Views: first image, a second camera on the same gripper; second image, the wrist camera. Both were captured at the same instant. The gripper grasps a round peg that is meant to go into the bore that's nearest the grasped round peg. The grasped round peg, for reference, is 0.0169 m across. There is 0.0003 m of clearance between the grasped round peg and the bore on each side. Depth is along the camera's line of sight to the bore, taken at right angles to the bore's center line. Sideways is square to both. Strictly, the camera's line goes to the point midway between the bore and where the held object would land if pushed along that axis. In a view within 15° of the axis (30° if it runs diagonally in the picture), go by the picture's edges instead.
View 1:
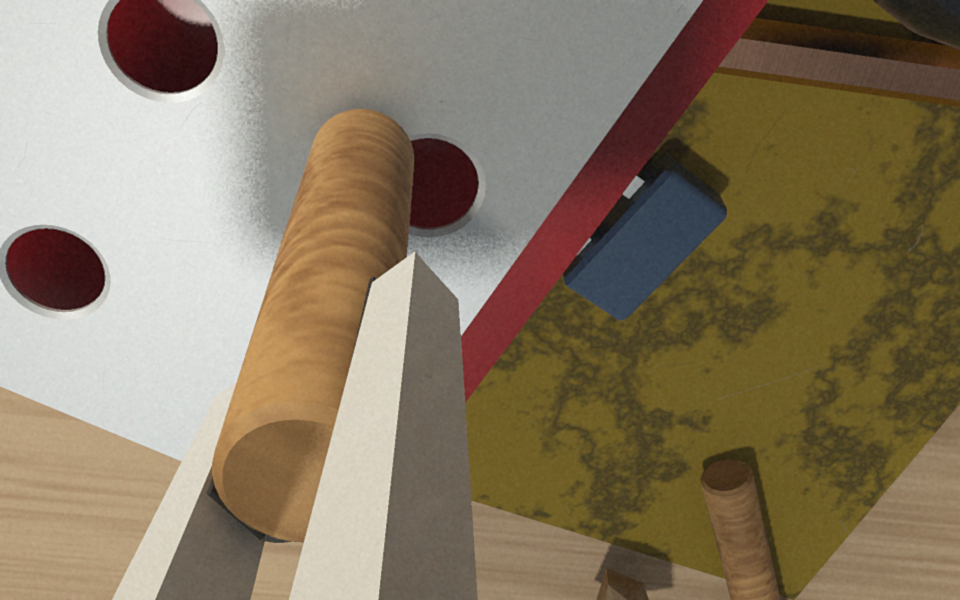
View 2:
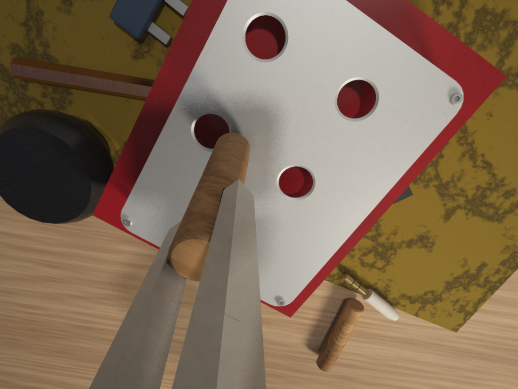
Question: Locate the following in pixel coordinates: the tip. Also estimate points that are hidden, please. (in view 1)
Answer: (363, 155)

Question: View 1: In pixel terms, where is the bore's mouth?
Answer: (428, 186)

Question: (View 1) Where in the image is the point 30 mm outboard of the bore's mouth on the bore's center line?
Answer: (426, 275)

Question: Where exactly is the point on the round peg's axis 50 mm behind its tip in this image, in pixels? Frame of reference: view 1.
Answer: (335, 302)

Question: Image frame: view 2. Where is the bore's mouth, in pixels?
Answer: (211, 132)

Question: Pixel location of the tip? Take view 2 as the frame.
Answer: (233, 148)

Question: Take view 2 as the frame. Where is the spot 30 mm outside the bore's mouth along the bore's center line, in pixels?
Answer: (198, 152)

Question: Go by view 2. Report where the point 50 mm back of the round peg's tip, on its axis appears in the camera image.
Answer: (217, 199)

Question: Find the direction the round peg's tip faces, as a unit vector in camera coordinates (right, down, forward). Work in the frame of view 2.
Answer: [0.05, -0.47, 0.88]

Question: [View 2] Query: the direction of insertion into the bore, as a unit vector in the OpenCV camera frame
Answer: [0.06, -0.43, 0.90]

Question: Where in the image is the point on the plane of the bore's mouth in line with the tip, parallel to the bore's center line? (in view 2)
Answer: (233, 147)

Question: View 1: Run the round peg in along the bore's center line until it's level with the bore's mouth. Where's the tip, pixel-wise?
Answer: (364, 149)

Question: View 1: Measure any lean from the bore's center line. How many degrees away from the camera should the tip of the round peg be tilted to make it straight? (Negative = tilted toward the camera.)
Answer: -3°

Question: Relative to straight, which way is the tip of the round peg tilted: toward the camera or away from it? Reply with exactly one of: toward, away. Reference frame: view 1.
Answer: away

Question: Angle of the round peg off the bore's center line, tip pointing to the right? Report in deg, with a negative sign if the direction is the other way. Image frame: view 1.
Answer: 1

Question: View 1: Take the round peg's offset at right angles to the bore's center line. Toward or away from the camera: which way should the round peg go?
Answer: Away from the camera
